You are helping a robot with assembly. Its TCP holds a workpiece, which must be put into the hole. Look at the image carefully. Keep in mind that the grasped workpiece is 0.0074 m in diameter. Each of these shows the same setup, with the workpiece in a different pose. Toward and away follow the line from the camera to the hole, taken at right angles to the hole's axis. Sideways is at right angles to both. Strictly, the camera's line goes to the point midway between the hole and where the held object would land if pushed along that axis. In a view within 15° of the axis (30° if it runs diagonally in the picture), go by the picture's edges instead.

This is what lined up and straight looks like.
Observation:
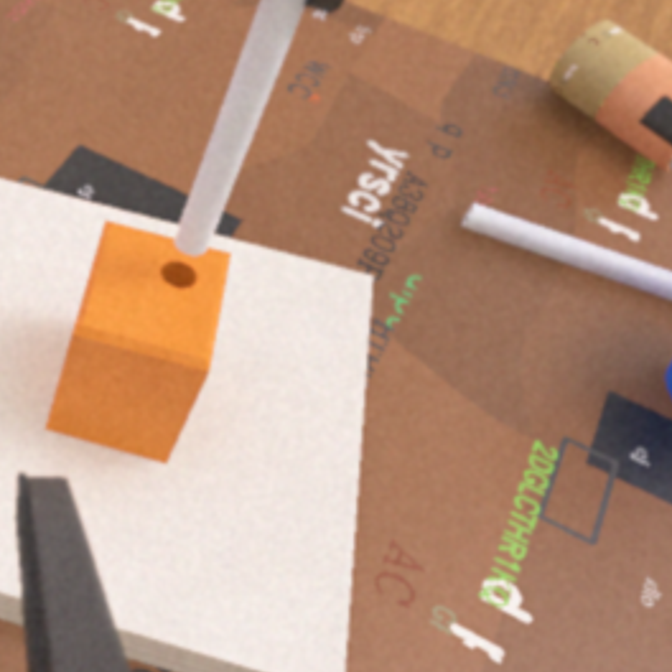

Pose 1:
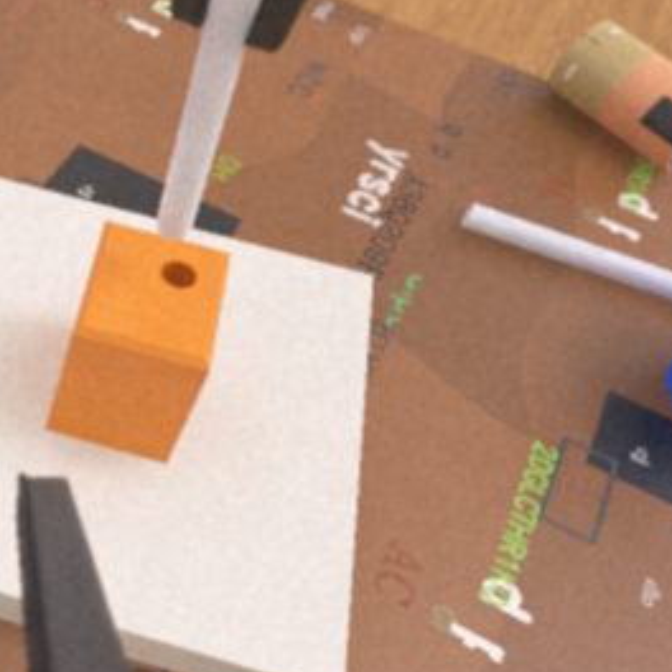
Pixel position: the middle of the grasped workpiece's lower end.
(173, 225)

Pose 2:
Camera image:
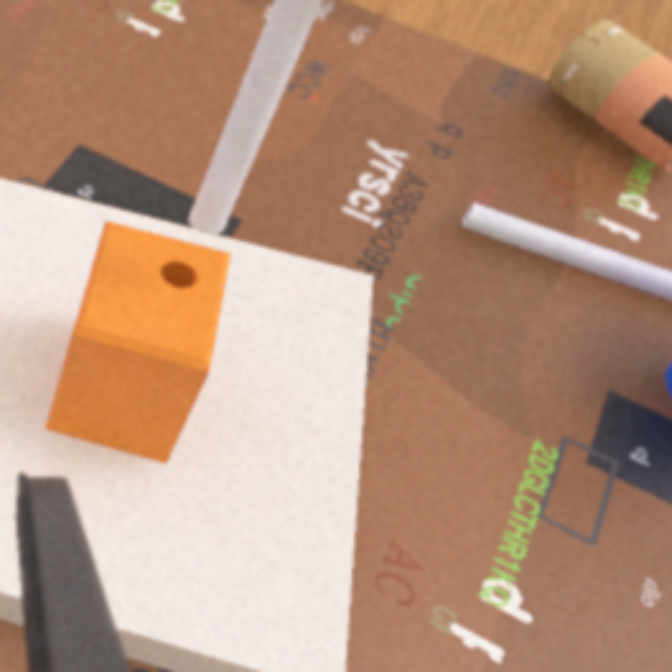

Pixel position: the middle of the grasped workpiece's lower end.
(206, 222)

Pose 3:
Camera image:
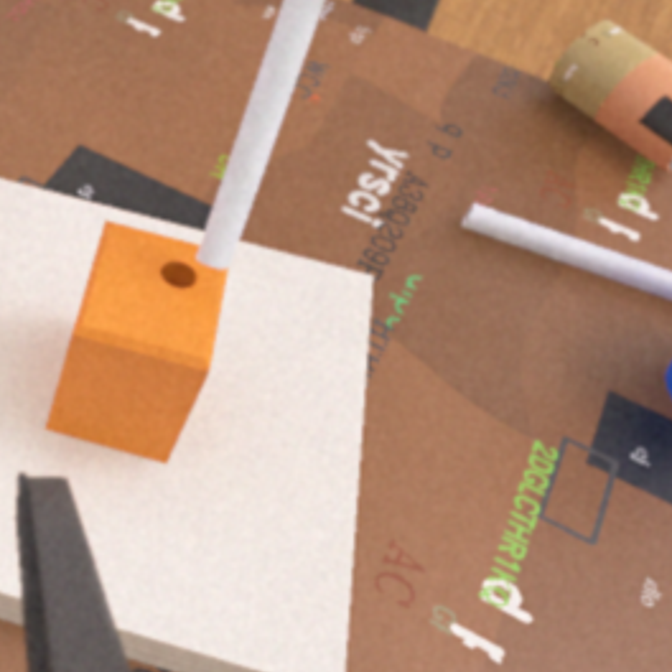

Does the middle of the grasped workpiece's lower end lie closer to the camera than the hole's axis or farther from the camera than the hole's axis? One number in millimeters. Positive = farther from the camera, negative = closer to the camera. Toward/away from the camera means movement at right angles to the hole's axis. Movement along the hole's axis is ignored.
-0.2

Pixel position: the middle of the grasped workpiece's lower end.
(212, 262)

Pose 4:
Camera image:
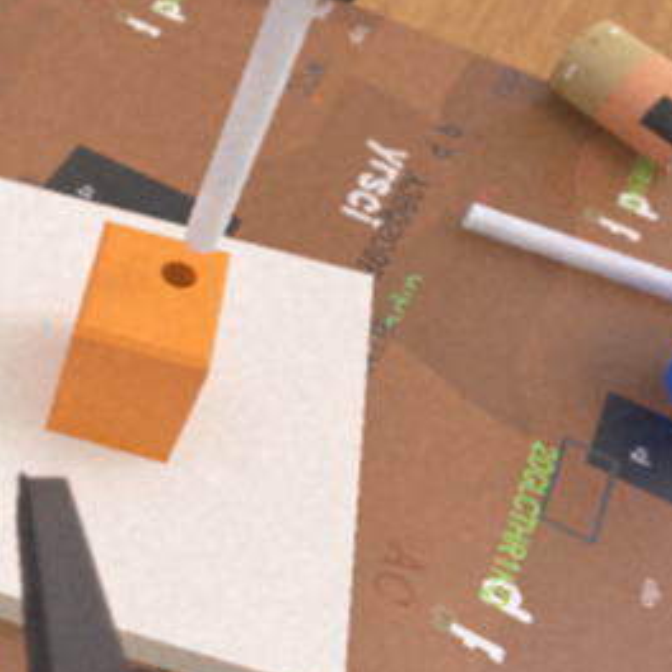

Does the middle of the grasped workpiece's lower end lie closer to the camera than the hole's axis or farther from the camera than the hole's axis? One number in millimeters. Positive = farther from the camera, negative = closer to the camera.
-3.3

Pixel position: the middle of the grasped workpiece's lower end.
(201, 240)

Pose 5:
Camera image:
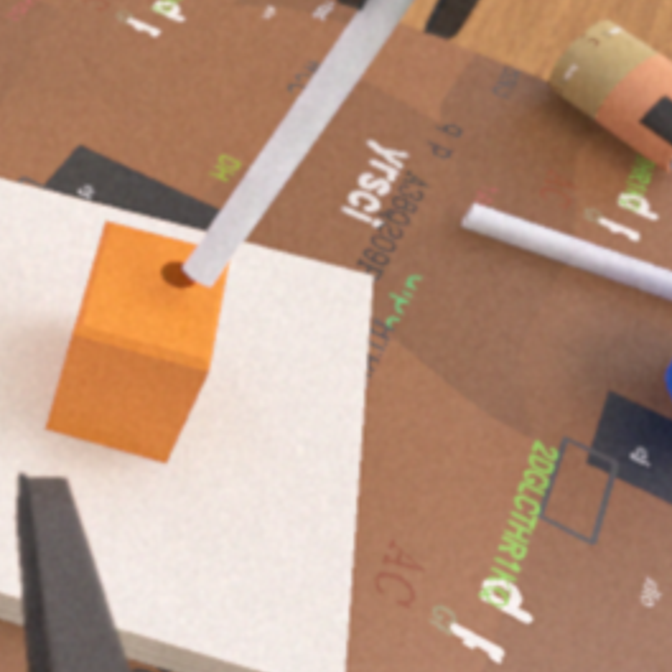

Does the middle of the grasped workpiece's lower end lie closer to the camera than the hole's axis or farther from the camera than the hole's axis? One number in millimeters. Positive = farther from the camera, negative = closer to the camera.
-5.7

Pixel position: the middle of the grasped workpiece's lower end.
(197, 275)

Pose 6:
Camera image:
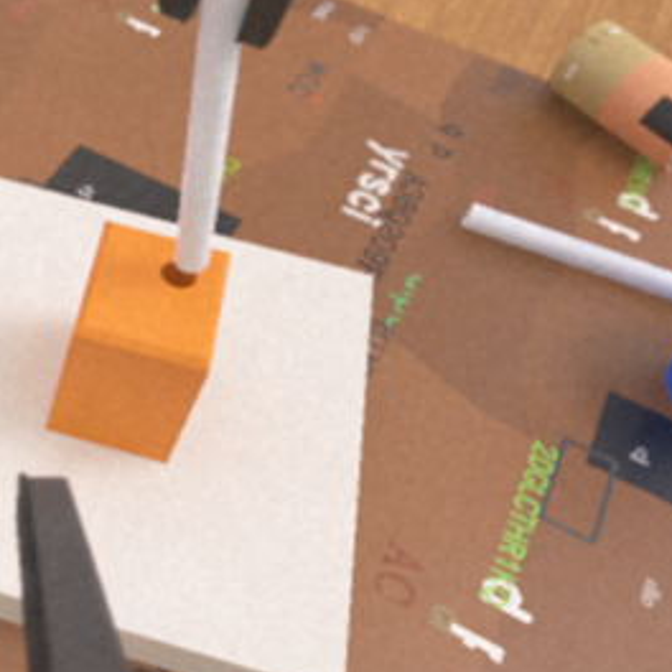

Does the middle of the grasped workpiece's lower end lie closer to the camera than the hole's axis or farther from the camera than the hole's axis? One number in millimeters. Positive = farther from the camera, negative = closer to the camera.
-0.1

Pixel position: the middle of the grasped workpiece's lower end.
(191, 260)

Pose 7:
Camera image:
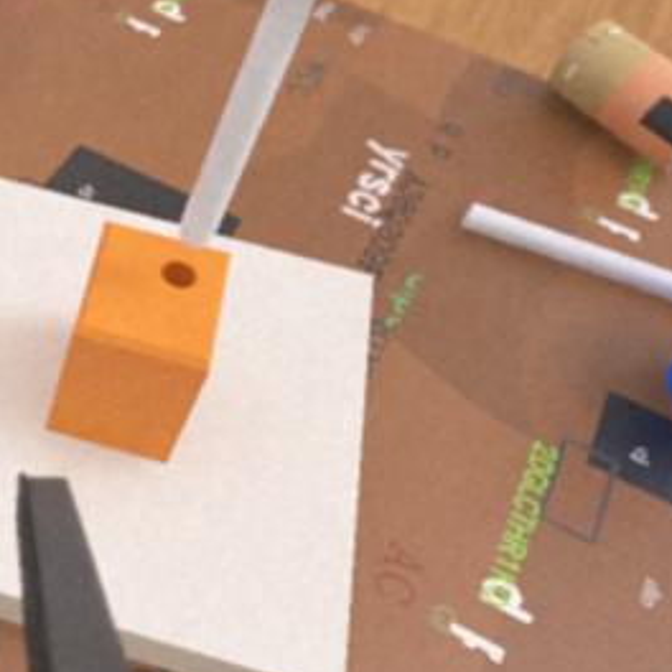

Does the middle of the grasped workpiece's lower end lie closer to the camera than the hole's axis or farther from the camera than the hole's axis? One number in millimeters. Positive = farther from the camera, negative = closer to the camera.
-2.4

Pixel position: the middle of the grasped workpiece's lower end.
(194, 235)
